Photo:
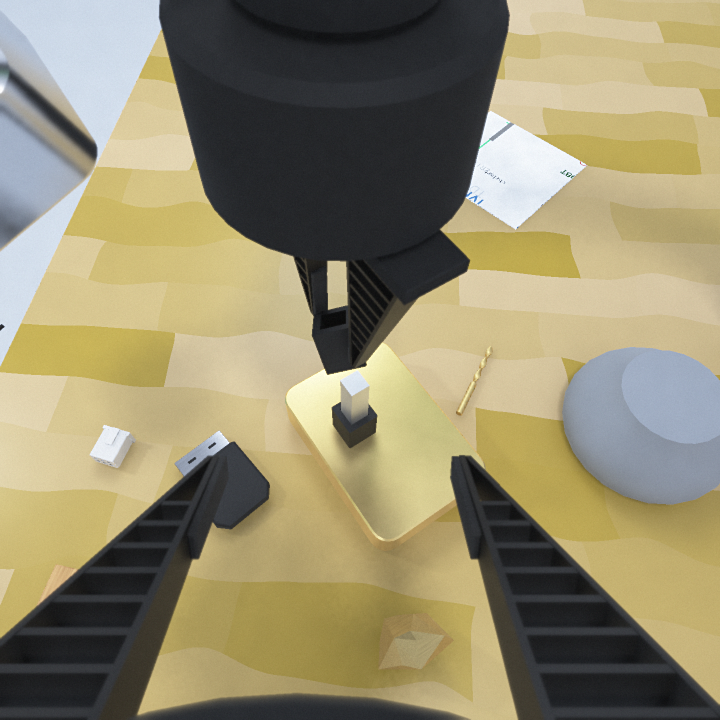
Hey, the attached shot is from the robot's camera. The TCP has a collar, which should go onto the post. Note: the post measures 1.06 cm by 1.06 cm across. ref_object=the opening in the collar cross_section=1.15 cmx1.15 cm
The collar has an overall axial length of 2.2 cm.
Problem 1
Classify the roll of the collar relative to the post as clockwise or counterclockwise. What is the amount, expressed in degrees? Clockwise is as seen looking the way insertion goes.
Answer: Clockwise, 30 degrees
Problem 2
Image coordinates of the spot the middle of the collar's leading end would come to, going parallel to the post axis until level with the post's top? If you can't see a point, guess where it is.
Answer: [347, 386]
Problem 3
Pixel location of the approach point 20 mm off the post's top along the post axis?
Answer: [355, 362]
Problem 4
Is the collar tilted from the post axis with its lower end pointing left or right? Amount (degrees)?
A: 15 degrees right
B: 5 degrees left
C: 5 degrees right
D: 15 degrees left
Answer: A
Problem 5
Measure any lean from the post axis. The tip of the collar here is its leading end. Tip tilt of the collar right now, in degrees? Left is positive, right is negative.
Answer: -15°
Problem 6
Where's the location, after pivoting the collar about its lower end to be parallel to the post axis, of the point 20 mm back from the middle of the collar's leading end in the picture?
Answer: [346, 334]
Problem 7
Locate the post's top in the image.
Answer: [354, 382]
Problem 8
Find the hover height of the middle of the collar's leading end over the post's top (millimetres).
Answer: 27 mm
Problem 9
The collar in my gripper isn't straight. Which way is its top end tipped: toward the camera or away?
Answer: Away from the camera.
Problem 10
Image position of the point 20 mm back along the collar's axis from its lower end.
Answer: [334, 323]
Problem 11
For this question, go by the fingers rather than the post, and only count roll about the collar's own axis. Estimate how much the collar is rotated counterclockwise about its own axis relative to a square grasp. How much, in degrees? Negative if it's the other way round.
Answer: -30
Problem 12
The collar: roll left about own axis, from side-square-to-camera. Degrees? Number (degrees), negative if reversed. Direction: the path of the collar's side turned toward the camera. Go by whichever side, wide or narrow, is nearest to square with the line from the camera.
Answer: 11
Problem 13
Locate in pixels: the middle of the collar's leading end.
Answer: [346, 358]
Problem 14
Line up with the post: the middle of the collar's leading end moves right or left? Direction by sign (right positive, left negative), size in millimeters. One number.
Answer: 4
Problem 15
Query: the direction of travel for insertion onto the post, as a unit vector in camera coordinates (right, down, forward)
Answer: [-0.01, 0.51, 0.86]
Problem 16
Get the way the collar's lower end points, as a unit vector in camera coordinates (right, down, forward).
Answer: [0.26, 0.78, 0.58]
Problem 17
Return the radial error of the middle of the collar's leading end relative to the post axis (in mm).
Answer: 4 mm
